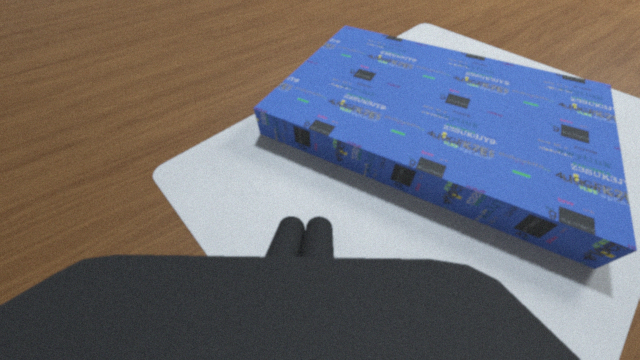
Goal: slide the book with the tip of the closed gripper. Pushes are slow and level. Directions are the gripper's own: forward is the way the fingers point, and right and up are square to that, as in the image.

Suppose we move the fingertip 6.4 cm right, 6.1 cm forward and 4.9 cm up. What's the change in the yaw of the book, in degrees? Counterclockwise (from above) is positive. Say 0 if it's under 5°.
0
